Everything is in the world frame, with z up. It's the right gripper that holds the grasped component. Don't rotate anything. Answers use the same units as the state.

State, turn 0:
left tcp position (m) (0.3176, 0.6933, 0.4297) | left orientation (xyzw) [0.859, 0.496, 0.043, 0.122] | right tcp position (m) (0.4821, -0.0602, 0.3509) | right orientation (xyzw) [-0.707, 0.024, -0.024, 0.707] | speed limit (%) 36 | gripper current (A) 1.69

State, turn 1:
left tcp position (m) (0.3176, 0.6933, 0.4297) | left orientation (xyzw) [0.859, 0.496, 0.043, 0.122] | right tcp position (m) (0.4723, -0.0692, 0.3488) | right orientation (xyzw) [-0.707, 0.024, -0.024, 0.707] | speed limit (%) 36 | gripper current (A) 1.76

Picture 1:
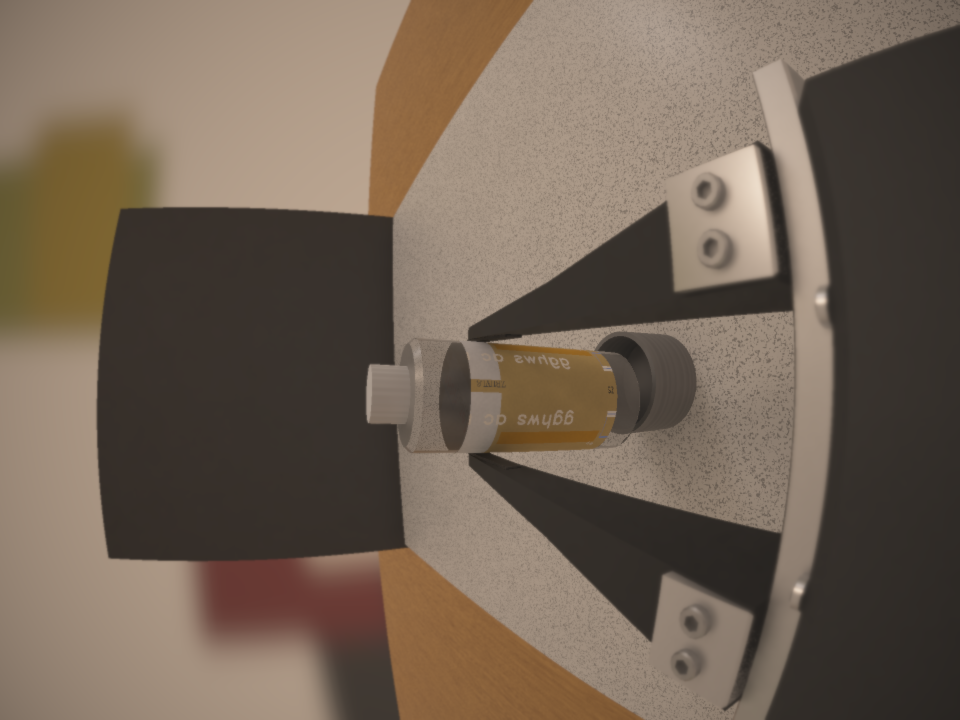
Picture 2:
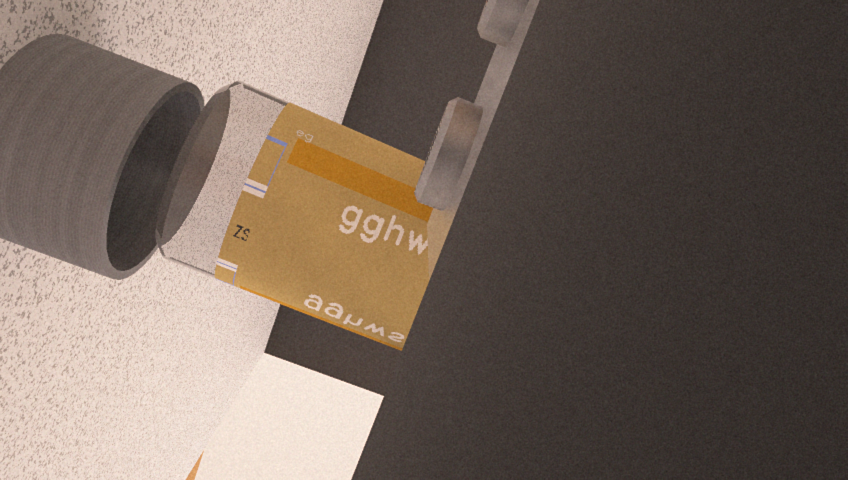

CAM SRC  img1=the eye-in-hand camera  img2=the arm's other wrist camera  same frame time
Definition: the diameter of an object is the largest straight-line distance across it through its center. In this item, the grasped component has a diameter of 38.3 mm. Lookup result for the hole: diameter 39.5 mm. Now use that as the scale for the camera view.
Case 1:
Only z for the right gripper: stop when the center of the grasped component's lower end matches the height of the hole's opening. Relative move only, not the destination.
(0.0000, 0.0000, -0.0077)
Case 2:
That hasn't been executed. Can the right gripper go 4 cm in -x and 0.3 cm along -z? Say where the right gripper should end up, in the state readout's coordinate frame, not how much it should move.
(0.4323, -0.0692, 0.3458)
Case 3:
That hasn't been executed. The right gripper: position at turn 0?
(0.4821, -0.0602, 0.3509)
